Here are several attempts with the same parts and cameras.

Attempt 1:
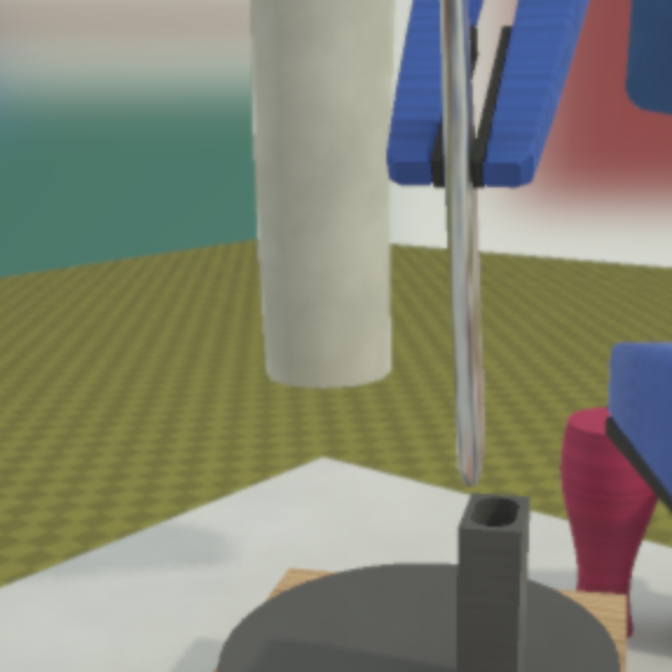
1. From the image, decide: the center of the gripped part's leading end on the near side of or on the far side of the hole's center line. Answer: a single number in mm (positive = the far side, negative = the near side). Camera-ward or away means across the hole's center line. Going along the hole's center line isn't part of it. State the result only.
-8.8

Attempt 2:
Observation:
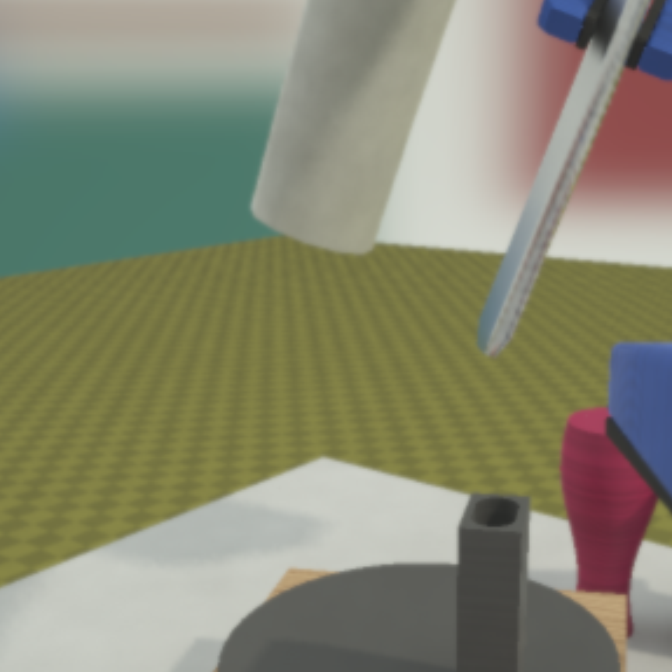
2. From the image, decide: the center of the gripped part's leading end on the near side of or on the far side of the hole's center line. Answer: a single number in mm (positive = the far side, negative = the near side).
1.4

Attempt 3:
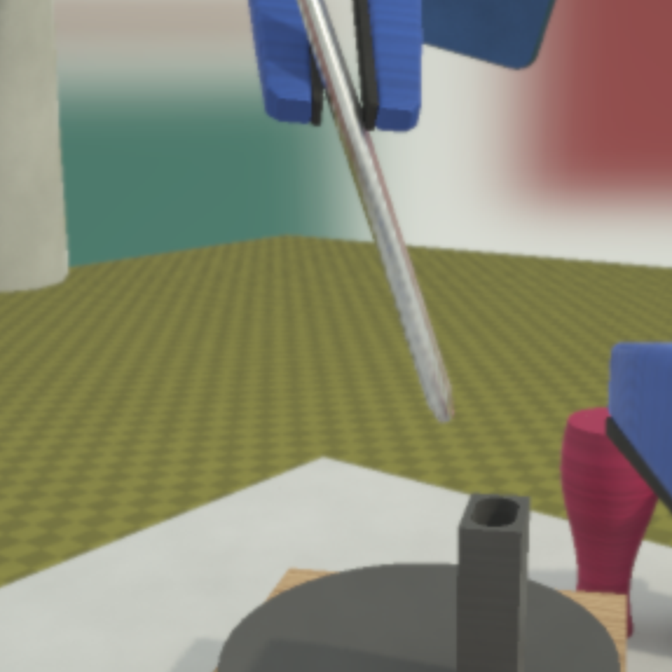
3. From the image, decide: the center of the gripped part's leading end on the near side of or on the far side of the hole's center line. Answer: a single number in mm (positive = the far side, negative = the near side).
-3.9

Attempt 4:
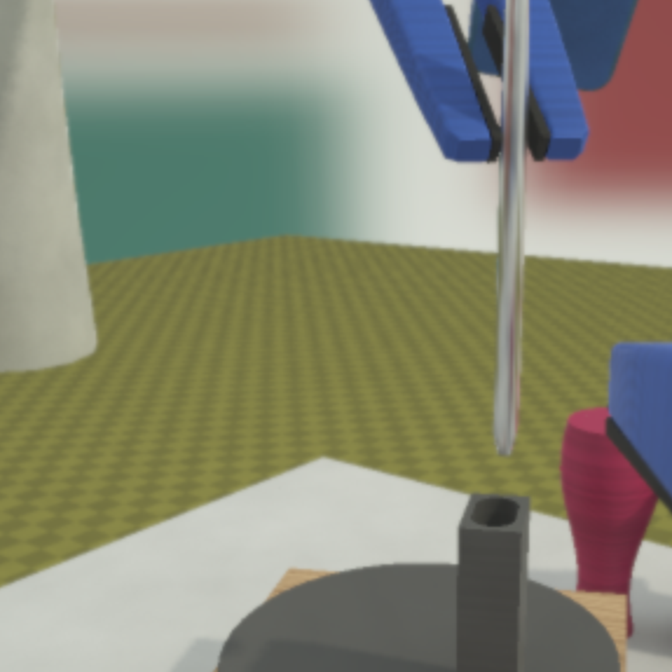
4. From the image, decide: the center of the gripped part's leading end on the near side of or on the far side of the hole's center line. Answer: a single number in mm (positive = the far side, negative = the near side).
0.8

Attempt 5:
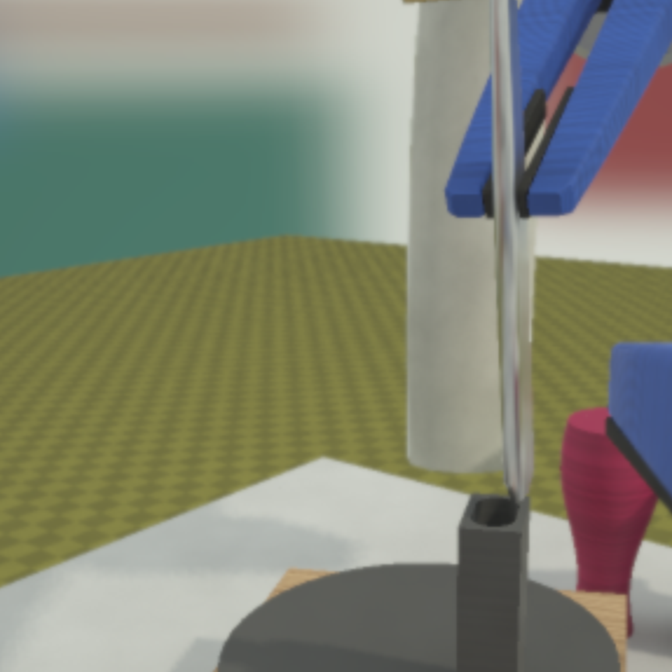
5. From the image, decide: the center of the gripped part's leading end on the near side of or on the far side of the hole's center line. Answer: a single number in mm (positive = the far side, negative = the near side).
-0.5

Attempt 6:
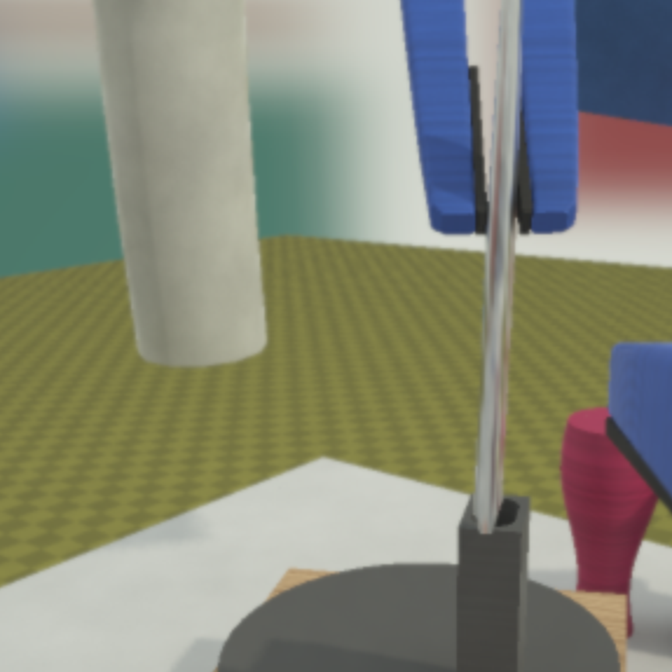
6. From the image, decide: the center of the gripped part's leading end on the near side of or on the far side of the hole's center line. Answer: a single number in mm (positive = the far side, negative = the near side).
-10.9

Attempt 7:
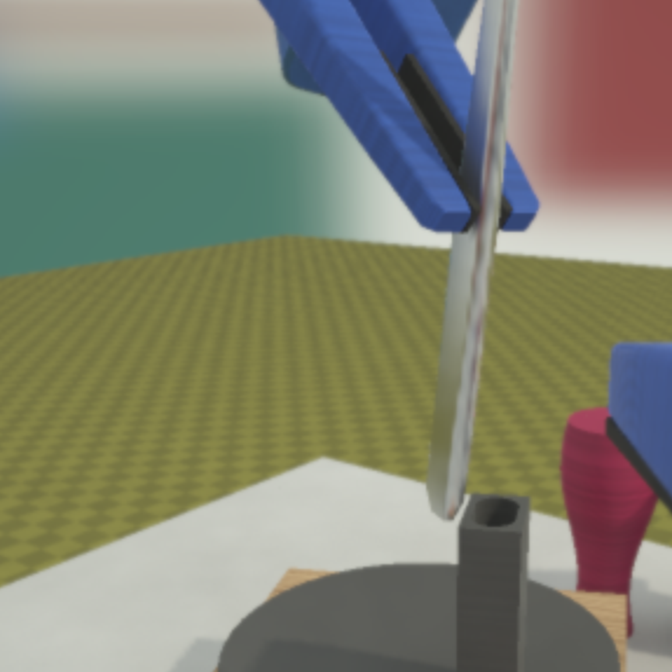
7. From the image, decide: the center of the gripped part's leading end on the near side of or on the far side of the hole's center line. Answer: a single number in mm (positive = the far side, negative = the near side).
-6.6
